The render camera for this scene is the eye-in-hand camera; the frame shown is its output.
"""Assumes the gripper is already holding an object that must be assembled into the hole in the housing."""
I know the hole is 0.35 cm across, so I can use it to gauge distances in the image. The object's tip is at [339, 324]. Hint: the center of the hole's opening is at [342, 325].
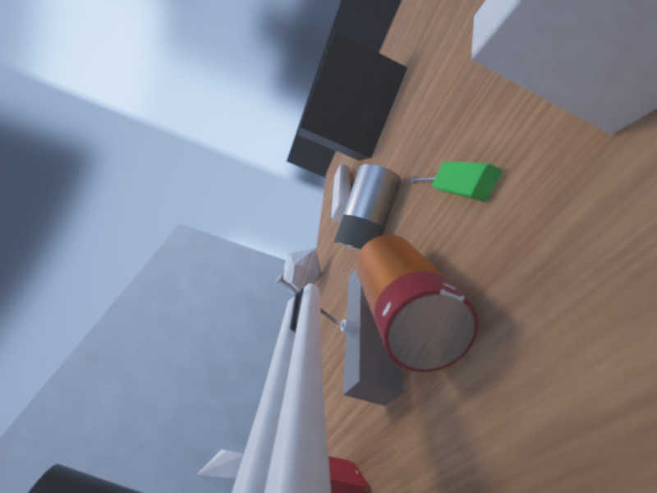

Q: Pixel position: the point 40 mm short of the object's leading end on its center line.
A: [280, 279]
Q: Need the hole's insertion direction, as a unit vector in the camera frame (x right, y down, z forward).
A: [0.92, 0.34, 0.19]
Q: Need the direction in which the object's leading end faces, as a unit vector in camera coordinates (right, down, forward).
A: [0.71, 0.62, 0.33]
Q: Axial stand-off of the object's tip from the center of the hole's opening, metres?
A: 0.0017 m
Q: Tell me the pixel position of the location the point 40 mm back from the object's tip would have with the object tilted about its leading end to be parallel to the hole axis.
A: [265, 301]
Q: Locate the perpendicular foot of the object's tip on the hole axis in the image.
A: [339, 324]
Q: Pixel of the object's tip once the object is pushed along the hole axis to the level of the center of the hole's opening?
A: [342, 325]
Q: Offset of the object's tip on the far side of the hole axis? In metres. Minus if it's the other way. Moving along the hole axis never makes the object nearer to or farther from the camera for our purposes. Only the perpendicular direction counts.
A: 0.0004
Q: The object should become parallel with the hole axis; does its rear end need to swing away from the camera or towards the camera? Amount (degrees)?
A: Away, 14°
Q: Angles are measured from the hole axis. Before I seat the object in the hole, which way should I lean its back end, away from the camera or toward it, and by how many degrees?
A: Away from the camera, by 14 degrees.
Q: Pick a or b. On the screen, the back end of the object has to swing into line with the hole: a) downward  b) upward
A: a
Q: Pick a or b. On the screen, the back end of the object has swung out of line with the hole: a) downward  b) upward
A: b
